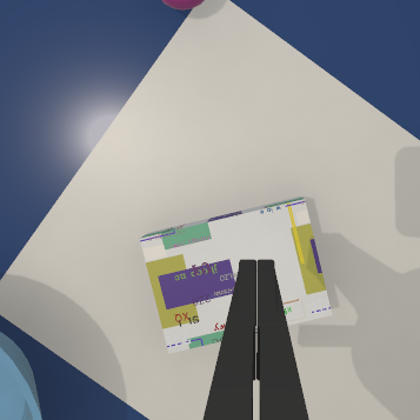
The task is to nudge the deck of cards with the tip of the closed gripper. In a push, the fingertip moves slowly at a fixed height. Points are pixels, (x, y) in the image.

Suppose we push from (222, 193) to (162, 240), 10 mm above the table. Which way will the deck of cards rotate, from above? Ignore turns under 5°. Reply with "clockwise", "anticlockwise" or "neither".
anticlockwise
